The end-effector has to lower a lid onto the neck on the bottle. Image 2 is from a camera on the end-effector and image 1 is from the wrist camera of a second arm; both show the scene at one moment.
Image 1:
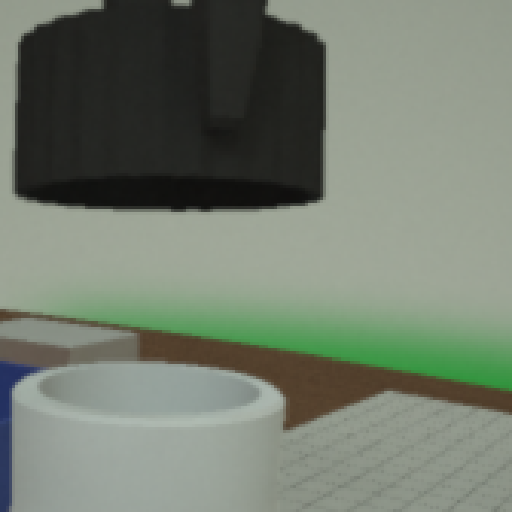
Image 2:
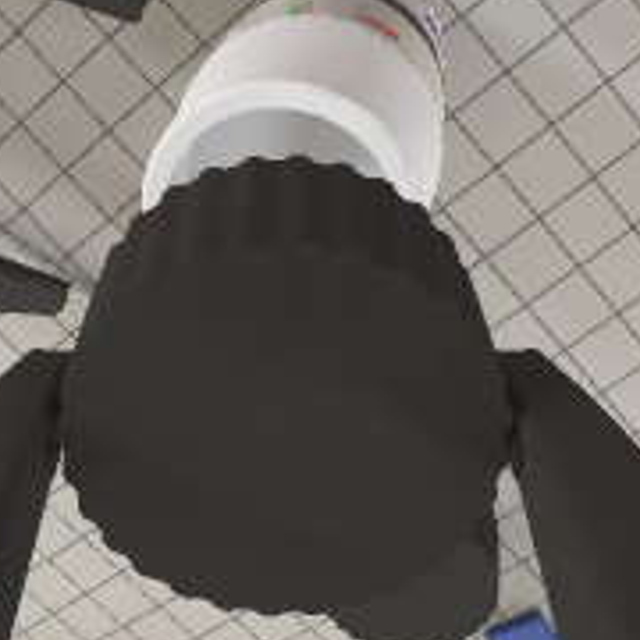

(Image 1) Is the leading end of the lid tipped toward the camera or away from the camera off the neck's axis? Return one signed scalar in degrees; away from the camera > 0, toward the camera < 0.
-8
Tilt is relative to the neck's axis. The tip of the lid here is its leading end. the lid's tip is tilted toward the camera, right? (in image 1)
yes
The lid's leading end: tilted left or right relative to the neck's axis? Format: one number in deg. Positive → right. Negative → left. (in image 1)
+2
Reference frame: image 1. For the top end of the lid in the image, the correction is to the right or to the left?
right
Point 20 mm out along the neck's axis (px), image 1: (153,276)
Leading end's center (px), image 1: (168,195)
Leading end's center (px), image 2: (284,338)
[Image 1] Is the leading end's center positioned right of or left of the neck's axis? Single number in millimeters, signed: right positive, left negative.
+2
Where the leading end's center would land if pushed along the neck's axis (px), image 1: (160,379)
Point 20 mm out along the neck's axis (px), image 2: (260,272)
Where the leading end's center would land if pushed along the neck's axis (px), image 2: (313,241)
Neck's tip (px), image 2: (279,221)
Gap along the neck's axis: 34 mm
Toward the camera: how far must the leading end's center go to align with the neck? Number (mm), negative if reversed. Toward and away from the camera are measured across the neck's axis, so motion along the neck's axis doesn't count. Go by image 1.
+6
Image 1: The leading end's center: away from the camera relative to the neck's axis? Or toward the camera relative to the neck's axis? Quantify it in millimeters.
6 mm away
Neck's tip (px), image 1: (149,386)
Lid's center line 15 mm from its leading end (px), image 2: (284,394)
